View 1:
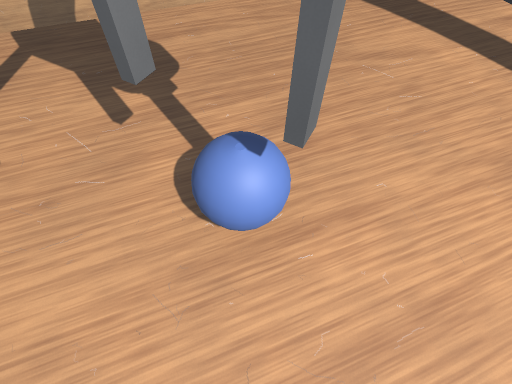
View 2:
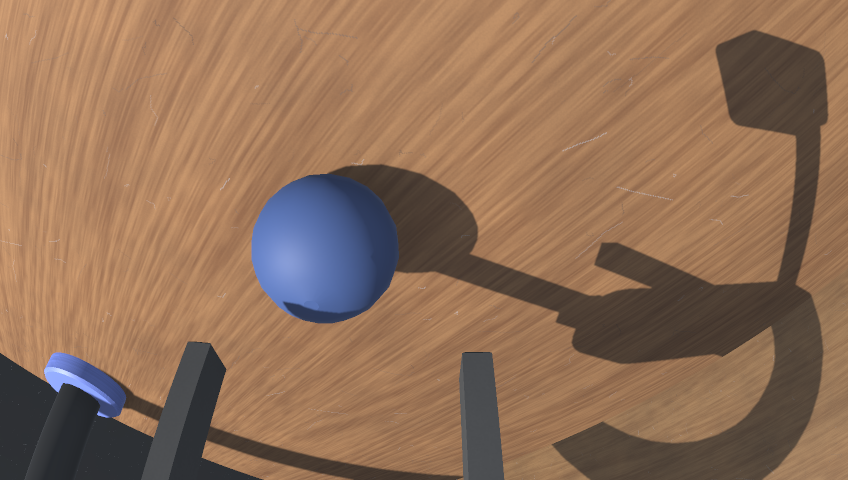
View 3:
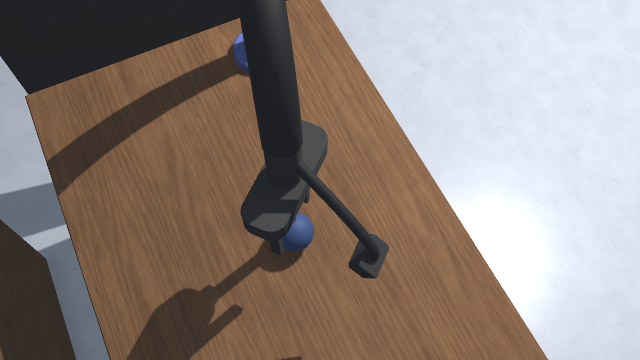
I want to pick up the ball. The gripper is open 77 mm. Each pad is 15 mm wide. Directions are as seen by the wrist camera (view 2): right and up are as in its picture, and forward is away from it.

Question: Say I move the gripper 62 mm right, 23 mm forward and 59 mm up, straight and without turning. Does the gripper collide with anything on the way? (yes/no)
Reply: yes
